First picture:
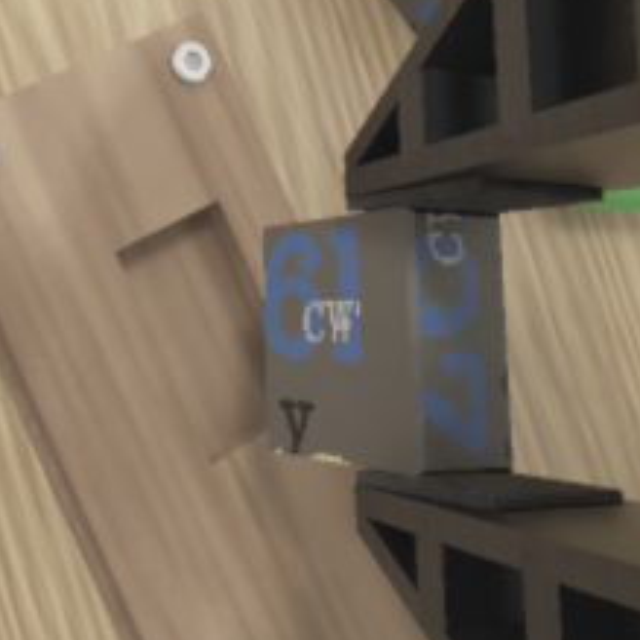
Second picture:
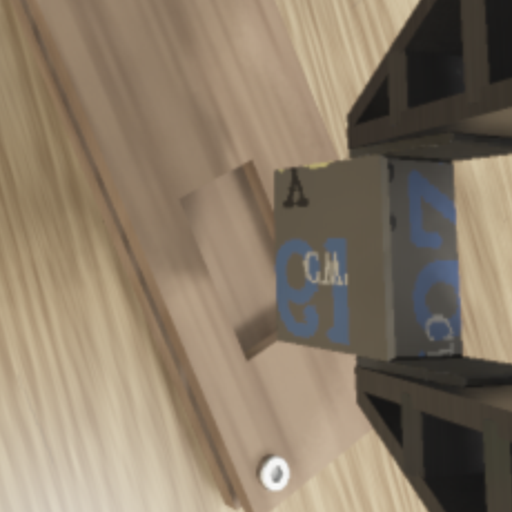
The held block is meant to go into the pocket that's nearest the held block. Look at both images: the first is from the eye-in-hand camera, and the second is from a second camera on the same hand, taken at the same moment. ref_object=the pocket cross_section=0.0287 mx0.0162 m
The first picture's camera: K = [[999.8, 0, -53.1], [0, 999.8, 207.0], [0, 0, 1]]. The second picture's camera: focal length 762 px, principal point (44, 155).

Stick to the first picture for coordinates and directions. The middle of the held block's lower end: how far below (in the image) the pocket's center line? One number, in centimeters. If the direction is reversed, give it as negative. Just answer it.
0.1
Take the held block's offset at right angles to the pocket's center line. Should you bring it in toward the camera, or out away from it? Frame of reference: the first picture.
In toward the camera
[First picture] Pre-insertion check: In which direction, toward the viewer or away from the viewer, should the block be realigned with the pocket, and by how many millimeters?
Toward the viewer, 2 mm
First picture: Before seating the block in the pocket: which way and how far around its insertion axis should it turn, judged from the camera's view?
counterclockwise 27°
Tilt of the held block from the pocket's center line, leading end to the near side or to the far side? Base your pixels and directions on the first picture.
near side
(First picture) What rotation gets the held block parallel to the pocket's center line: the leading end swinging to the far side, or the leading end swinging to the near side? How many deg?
3 degrees to the far side
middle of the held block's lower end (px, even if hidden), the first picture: (304, 337)
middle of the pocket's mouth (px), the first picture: (215, 329)
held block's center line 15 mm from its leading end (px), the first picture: (409, 339)
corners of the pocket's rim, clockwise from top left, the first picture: (115, 251), (218, 199), (311, 404), (211, 465)
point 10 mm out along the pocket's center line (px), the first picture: (262, 329)
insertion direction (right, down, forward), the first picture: [-0.28, 0.12, 0.95]
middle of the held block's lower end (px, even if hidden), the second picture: (305, 254)
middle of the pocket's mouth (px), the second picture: (249, 258)
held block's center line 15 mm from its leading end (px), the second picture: (384, 256)
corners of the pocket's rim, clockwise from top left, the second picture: (178, 198), (252, 159), (315, 314), (246, 362)
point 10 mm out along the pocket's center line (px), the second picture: (292, 260)
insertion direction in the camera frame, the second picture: [-0.40, 0.10, 0.91]
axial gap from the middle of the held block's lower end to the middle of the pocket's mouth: 1.5 cm
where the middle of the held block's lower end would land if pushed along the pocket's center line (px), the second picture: (239, 253)
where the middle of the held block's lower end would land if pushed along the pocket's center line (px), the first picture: (229, 336)
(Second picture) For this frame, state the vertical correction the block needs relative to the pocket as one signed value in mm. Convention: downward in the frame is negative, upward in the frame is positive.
-1 mm
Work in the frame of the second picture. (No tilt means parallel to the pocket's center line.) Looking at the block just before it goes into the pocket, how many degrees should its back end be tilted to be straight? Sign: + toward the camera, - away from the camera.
-3°
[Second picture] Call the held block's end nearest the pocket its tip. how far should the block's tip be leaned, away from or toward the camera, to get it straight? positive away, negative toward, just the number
-3°
